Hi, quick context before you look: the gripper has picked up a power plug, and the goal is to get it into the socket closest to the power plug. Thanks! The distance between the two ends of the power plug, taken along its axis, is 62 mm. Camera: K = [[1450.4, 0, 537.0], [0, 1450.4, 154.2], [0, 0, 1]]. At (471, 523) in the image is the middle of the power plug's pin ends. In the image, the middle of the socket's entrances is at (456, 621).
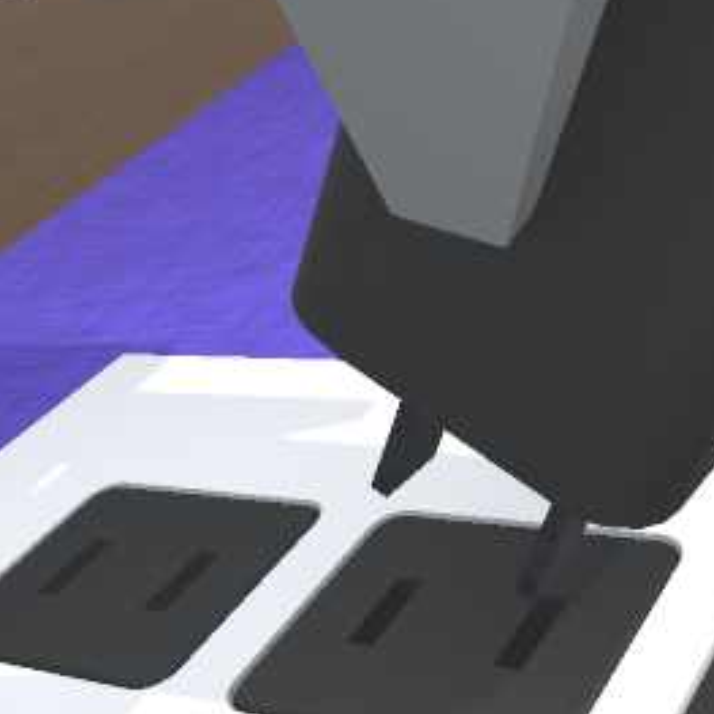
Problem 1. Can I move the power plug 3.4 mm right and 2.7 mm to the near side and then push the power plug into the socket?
Not yet. That move goes the wrong way. Swing the power plug's rear end 29 degrees left and 20 degrees to the far side, pivoting on its leading end. Twist it 2 degrees counterclockwise, as seen from its rear end. Shift the power plug 3.4 mm left and 2.7 mm to the near side. Then guide it straight in.
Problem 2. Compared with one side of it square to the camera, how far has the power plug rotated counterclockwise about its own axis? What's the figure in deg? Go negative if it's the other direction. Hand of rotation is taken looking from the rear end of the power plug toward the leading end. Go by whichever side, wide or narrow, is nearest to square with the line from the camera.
-17
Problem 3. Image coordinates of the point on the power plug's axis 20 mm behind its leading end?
(556, 311)
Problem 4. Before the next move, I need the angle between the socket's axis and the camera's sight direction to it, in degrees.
54 degrees
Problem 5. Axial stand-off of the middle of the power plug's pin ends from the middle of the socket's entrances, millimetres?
5.4 mm
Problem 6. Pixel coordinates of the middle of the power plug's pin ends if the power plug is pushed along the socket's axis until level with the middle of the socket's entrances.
(492, 582)
